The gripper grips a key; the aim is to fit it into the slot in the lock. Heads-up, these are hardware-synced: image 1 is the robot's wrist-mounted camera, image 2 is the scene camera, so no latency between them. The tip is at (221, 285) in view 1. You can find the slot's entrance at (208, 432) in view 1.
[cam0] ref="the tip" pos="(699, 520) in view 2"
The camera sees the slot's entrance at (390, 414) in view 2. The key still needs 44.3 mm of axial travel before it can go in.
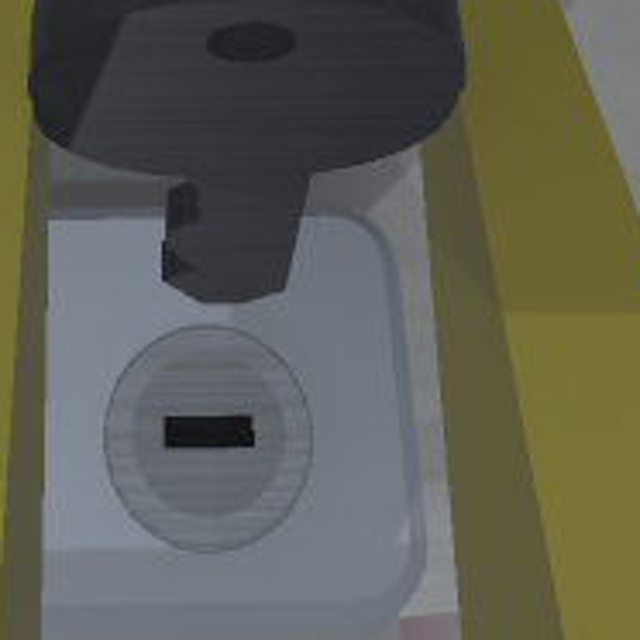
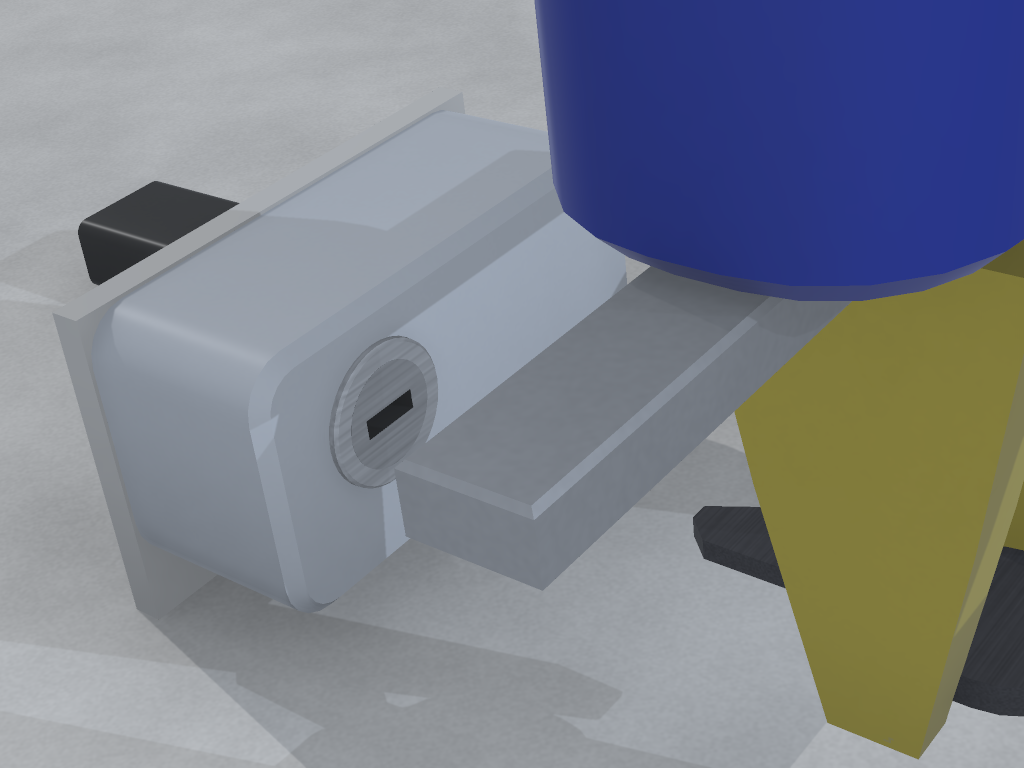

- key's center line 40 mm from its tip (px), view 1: (249, 11)
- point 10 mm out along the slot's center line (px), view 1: (210, 406)
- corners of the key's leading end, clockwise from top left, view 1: (202, 266), (238, 266), (240, 304), (203, 305)
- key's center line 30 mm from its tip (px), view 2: (959, 611)
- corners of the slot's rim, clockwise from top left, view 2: (366, 421), (410, 388), (413, 407), (369, 440)
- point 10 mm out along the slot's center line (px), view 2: (453, 436)
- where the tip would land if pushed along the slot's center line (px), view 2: (390, 413)
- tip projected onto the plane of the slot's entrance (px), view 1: (207, 433)
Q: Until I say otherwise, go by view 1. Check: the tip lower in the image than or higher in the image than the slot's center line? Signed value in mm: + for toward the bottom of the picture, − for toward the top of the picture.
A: 0.1
